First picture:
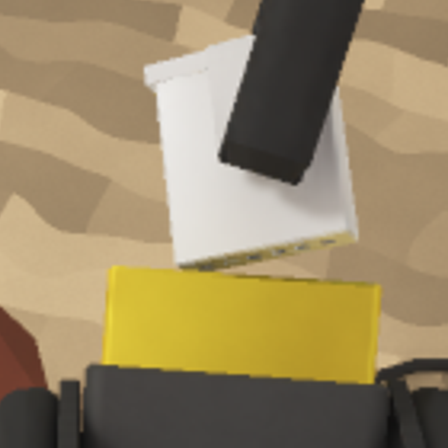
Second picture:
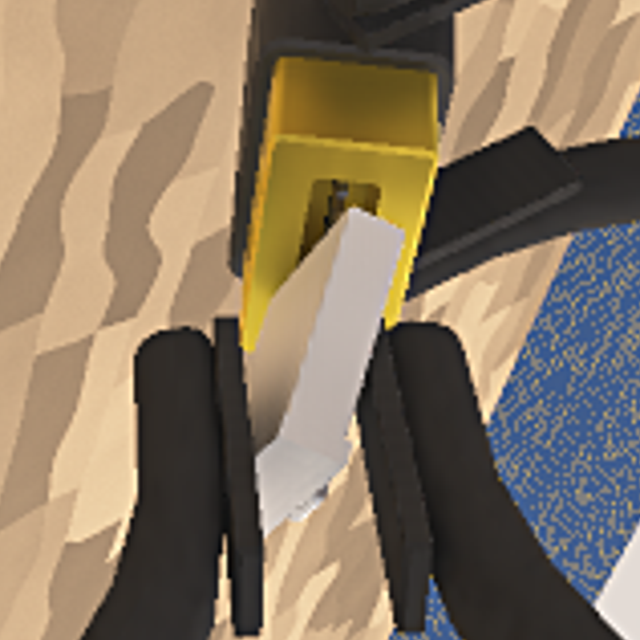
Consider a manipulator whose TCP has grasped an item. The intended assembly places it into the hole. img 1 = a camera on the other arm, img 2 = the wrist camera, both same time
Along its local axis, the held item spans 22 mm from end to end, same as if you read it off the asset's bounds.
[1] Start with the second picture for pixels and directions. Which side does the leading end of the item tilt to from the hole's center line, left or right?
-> right
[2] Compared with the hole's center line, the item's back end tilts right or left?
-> left
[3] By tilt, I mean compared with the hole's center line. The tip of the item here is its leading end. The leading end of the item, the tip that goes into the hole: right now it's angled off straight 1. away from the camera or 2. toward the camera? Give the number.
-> 2
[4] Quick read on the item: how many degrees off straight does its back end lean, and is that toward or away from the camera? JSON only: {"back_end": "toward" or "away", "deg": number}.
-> {"back_end": "away", "deg": 10}
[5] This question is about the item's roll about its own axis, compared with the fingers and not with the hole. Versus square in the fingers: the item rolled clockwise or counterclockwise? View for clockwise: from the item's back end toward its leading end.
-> clockwise
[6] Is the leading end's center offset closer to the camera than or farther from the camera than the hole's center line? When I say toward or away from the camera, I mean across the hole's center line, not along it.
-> closer
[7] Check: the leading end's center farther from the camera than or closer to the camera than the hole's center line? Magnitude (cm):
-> 0.2 cm closer
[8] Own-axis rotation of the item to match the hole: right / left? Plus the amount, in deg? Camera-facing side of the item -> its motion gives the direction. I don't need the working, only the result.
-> 17 degrees left
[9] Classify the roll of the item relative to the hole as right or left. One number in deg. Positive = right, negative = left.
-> 17
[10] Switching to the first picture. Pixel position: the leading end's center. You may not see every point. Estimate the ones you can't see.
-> (266, 254)
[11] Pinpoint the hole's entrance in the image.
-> (244, 277)
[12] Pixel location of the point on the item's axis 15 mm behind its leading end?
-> (249, 113)
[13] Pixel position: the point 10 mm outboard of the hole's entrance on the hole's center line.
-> (251, 178)
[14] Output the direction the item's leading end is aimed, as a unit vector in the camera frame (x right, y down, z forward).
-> [0.10, 0.98, -0.17]
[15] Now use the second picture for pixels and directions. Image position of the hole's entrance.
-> (331, 260)
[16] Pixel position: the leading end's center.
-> (335, 265)
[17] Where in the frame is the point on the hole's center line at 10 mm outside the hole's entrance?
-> (327, 351)
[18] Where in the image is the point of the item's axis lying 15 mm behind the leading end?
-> (287, 421)
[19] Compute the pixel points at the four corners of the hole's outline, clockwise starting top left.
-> (313, 177), (382, 185), (348, 336), (285, 329)
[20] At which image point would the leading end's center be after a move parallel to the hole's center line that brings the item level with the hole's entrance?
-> (336, 244)
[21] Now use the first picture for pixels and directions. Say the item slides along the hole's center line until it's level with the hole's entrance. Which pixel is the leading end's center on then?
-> (264, 279)
